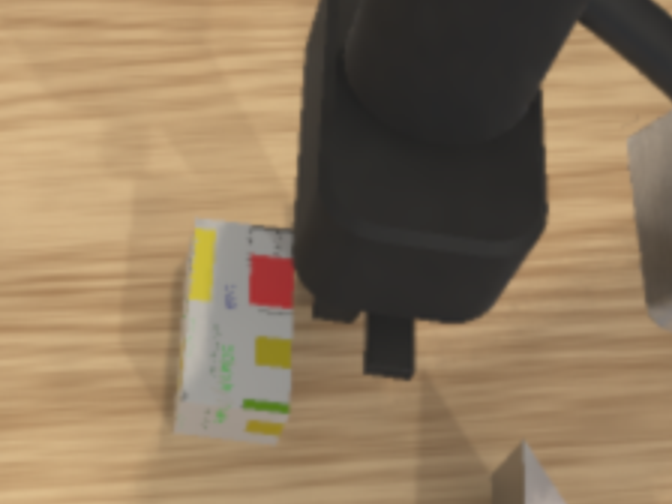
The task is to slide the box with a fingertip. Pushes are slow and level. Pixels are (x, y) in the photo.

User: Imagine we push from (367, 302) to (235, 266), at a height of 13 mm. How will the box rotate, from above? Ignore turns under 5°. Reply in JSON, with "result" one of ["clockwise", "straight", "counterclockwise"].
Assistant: {"result": "counterclockwise"}
